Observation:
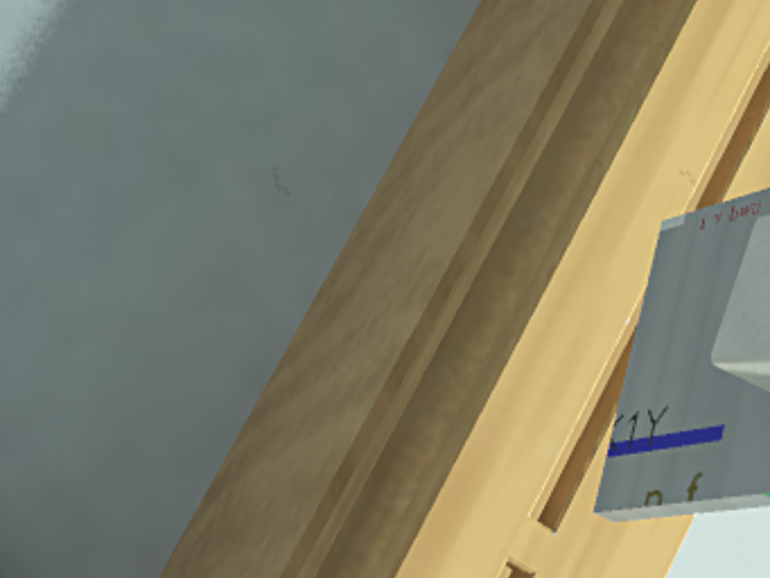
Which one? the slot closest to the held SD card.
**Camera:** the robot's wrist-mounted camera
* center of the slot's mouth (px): (608, 392)
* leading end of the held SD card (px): (637, 368)
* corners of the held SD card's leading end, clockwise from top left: (660, 221), (680, 232), (612, 522), (591, 513)
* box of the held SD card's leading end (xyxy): [591, 221, 680, 522]
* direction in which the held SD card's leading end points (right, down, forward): [-0.58, 0.13, 0.80]
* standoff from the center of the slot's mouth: 10 mm
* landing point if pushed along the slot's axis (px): (568, 366)
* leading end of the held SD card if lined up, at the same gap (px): (679, 395)
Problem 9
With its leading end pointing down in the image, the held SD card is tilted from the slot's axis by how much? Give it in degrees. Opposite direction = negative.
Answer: +9
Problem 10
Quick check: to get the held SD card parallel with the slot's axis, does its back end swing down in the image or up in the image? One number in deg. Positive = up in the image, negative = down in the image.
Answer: -9
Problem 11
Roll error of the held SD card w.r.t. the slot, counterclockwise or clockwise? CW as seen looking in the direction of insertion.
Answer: counterclockwise
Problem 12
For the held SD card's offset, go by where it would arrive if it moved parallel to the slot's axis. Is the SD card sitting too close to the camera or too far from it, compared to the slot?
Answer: Too close
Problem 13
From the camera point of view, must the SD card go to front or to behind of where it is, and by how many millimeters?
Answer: To behind, 4 mm
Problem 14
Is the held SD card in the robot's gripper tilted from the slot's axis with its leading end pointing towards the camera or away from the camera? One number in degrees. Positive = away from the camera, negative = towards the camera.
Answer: -6
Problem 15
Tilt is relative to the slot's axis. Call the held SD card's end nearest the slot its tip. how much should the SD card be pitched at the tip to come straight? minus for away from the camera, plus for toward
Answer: -6°
